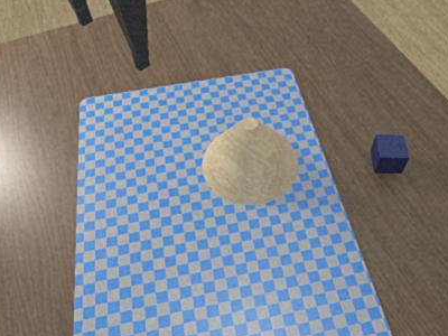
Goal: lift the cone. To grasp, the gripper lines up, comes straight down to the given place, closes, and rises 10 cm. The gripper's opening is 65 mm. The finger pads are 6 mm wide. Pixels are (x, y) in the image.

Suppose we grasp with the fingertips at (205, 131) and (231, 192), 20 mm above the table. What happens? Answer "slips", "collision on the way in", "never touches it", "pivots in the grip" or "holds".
slips
